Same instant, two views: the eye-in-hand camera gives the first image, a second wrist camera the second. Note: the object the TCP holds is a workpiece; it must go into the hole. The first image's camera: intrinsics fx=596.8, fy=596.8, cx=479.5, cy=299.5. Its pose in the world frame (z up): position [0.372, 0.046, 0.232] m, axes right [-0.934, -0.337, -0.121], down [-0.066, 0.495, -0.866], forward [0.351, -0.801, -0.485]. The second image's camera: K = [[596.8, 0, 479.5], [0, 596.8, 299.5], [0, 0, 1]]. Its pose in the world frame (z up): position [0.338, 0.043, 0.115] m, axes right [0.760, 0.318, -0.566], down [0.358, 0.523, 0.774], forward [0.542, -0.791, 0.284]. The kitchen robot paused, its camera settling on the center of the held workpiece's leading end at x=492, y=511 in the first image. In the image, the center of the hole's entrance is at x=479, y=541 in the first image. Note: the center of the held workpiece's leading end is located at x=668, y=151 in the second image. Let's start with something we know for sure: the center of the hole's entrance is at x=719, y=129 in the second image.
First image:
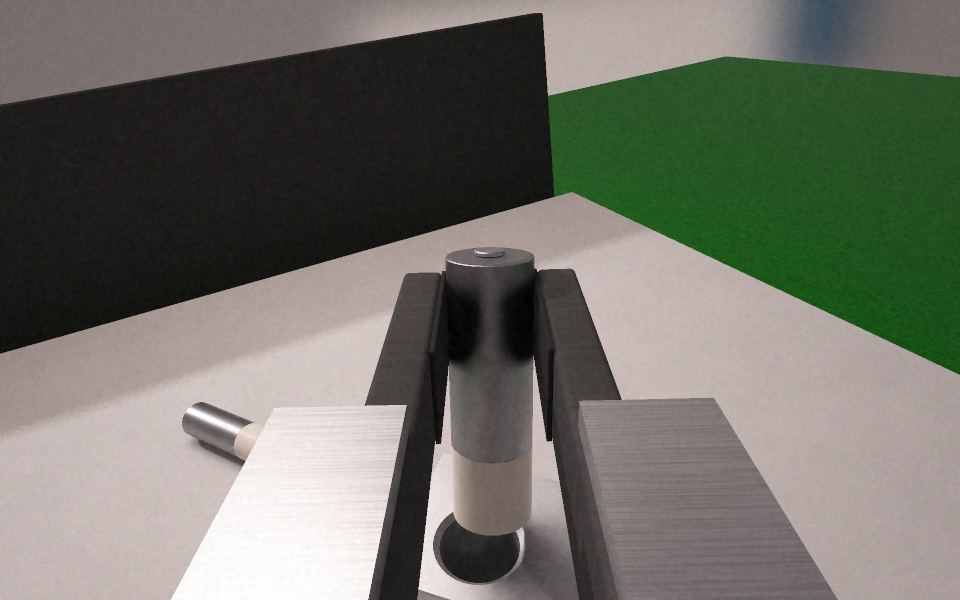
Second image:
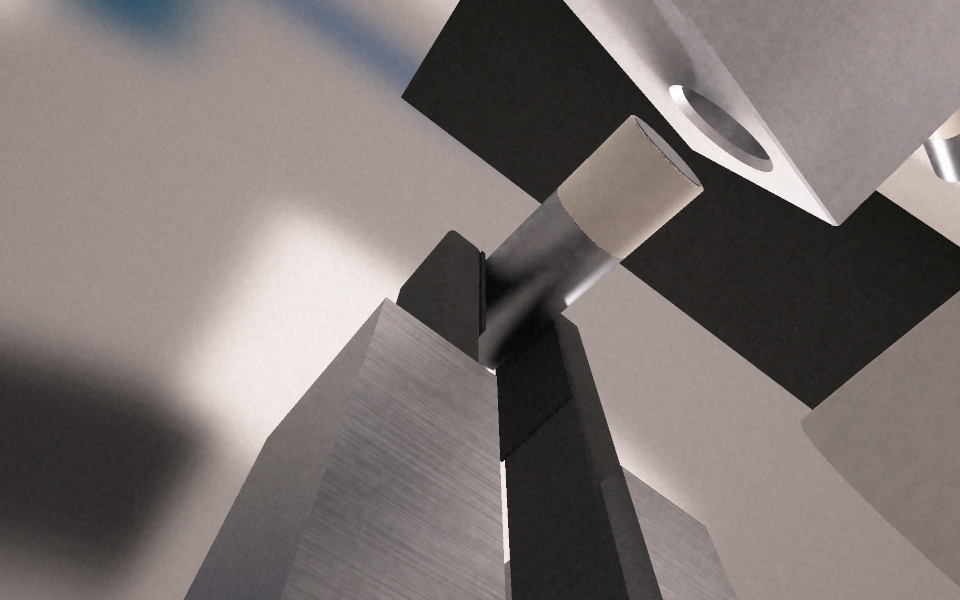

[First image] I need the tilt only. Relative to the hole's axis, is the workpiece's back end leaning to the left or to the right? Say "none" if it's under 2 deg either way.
none
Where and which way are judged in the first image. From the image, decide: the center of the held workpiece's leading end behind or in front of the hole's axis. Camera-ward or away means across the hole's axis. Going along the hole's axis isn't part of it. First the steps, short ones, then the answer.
The first image: tip at x=492, y=511, hole at x=479, y=541
The second image: tip at x=668, y=151, hole at x=719, y=129
Let g be the gap along the axis, d the offset away from the first image's camera, and s the offset to the right in the first image
s ≈ 3.7 mm
In the first image it looks 7.5 mm out along the axis: 0.6 g + 0.8 d - 0.01 s = 7.5
In the second image it looks 8.9 mm out along the axis: 0.98 g + 0.2 d - 0.08 s = 8.9
Solving: g = 8.8 mm, d = 2.8 mm
So: Behind
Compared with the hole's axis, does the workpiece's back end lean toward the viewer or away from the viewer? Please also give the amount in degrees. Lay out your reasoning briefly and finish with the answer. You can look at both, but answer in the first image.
Tip at x=492, y=511
50 mm back along its center line: x=490, y=335
If it were straight, that would be at x=489, y=361
The difference has a component of 32.1 px away from the viewer
At about 2.5 px/mm, that's 32.1 / 2.5 = 12.8 mm
Its back end leans asin(12.8 / 50) = 15° that way, so its tip points toward the viewer
So: Away, 15 deg
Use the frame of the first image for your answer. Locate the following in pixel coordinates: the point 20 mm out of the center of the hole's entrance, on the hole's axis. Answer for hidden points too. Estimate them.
x=477, y=491
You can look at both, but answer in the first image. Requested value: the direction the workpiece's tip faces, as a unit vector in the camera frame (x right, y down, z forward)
[0.02, 0.96, 0.28]
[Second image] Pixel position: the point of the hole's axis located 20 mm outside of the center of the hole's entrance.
x=647, y=208
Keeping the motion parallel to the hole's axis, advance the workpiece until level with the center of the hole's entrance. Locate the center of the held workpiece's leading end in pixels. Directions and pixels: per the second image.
x=700, y=115
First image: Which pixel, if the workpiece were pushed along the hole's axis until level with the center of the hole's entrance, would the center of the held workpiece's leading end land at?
x=493, y=532
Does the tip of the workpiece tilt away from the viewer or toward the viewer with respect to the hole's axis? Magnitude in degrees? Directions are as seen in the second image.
Toward, 14 deg
